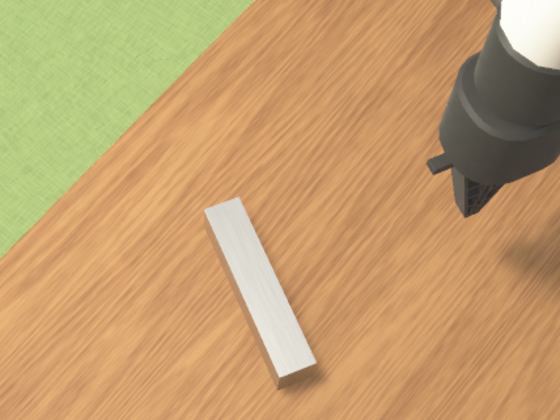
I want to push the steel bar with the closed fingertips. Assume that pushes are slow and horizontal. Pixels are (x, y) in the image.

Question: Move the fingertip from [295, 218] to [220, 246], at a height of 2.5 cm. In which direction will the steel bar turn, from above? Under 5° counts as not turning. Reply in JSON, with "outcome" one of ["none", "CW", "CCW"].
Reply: {"outcome": "CCW"}
